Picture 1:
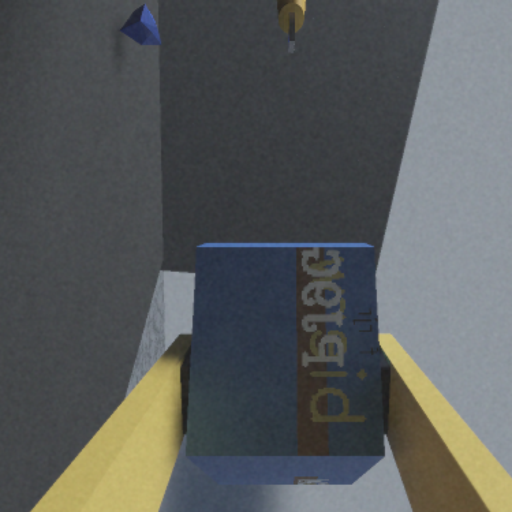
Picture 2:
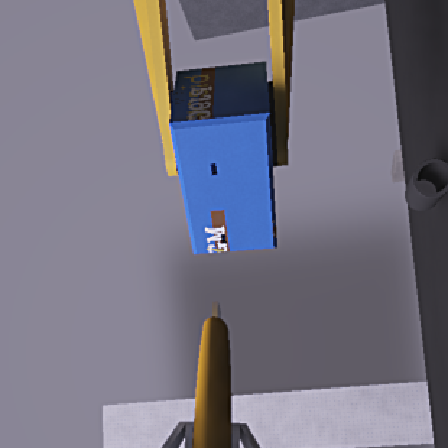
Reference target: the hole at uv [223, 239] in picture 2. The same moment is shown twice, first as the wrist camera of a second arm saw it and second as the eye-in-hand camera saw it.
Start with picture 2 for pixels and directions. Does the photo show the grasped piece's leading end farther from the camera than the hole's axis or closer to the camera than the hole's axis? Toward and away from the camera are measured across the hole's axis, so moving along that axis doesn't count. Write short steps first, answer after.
Picture 2: tip at (216, 305), hole at (223, 239)
Picture 1: tip at (291, 47), hole at (299, 324)
Let g be the gap along the axis, d the offset away from picture 2's camera, and s the offset to the right in picture 2
s ≈ -1.5 mm
In picture 2 it looks 17.2 mm out along the axis: 0.62 g + 0.79 d = 17.2
In picture 1 it looks 65.9 mm out along the axis: 0.94 g - 0.33 d - 0.04 s = 65.9
Solving: g = 60.9 mm, d = -26.0 mm
=> closer
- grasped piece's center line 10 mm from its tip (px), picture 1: (291, 14)
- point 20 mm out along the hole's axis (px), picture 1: (298, 250)
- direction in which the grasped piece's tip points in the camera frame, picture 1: [0.00, 0.95, -0.33]
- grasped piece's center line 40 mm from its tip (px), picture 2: (212, 434)
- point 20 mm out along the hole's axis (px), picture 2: (222, 276)
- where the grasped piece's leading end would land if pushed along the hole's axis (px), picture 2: (221, 176)
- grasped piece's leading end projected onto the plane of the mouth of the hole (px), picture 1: (292, 282)
